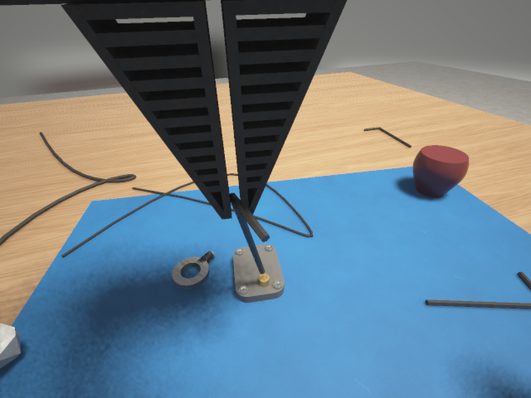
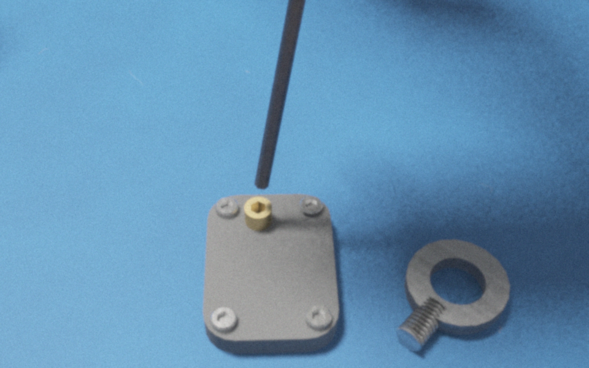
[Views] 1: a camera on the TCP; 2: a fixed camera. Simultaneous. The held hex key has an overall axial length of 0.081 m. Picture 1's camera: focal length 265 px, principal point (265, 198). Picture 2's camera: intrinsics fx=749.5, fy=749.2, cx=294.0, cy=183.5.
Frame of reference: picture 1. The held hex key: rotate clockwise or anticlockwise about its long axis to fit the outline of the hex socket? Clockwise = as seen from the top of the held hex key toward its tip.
Clockwise
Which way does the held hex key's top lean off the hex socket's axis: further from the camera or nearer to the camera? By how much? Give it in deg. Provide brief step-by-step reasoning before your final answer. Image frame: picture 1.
Tip at (262, 271)
50 mm back along its center line: (246, 232)
If it were straight, that would be at (259, 214)
The difference has a component of 14.2 px nearer to the camera
At about 1.16 px/mm, that's 14.2 / 1.16 = 12.2 mm
Its top leans asin(12.2 / 50) = 14° that way, so its tip points further from the camera
Answer: 14° nearer
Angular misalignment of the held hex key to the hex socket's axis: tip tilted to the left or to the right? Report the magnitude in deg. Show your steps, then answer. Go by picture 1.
Tip at (262, 271)
50 mm back along its center line: (246, 232)
If it were straight, that would be at (259, 214)
The difference has a component of 13.1 px to the left
At about 1.8 px/mm, that's 13.1 / 1.8 = 7.3 mm
Its top leans asin(7.3 / 50) = 8° that way, so its tip points to the right
Answer: 8° right
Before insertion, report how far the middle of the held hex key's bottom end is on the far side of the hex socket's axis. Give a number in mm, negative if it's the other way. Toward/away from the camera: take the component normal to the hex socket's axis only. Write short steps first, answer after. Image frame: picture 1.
Picture 1: tip at (262, 271), hex socket at (263, 277)
Picture 2: tip at (261, 186), hex socket at (258, 207)
Let g be the gap along the axis, d the offset away from picture 1's camera, and s the offset to the right in picture 1
s ≈ -0.8 mm
In picture 1 it looks 3.7 mm out along the axis: 0.62 g + 0.78 d = 3.7
In picture 2 it looks 5.7 mm out along the axis: 0.63 g - 0.77 d + 0.1 s = 5.7
Solving: g = 7.6 mm, d = -1.3 mm
Answer: -1.3
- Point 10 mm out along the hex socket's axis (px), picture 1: (263, 268)
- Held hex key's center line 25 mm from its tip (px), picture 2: (276, 107)
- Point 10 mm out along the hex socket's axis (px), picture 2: (257, 184)
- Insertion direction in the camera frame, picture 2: [-0.02, 0.65, 0.76]
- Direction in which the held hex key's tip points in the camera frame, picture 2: [-0.18, 0.80, 0.57]
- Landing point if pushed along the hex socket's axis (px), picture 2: (261, 204)
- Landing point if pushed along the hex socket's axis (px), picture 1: (262, 279)
